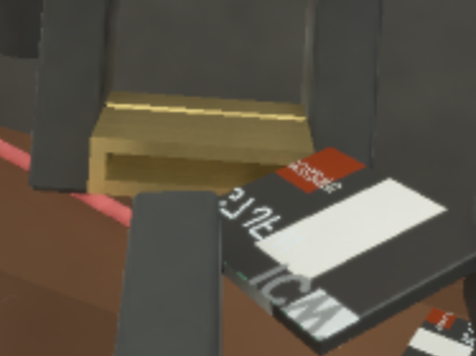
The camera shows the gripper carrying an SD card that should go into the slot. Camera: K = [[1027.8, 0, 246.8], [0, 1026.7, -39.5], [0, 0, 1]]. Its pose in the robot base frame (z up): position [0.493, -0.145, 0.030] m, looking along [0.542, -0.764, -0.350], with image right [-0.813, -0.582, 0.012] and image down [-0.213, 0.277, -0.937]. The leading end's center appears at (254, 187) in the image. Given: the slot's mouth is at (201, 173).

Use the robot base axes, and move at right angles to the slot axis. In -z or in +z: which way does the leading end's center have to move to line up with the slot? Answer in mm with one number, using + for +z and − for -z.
0
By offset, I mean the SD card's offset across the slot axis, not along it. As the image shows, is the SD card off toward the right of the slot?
Yes
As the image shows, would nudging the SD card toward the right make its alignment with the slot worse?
Yes
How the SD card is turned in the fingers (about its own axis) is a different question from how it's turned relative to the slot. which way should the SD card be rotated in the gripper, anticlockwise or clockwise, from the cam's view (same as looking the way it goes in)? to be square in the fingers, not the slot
clockwise
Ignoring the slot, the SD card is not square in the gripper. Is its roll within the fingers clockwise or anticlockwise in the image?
Anticlockwise
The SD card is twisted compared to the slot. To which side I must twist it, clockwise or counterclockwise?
Clockwise
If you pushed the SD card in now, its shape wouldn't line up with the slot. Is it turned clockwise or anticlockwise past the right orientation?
It's turned anticlockwise past it.
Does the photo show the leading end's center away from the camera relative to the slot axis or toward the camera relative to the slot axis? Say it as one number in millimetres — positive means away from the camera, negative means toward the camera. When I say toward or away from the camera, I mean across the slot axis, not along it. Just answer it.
0
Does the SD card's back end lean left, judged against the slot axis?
No
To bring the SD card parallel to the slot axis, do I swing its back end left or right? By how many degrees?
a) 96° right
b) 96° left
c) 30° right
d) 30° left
d
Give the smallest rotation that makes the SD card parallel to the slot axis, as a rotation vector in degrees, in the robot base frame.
[-3, 6, -29]
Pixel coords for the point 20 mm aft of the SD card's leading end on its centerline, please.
(346, 249)
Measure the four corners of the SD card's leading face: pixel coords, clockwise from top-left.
(170, 217), (329, 146), (332, 160), (173, 232)
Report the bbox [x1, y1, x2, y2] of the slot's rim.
[103, 152, 298, 193]
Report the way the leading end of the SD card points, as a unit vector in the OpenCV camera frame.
[-0.50, -0.16, 0.85]
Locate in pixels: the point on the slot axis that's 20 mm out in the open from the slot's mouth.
(195, 235)
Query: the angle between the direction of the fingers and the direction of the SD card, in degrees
34
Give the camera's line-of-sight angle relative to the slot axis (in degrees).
20
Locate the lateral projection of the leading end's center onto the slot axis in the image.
(199, 189)
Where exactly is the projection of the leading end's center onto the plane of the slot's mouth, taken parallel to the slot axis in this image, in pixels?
(254, 171)
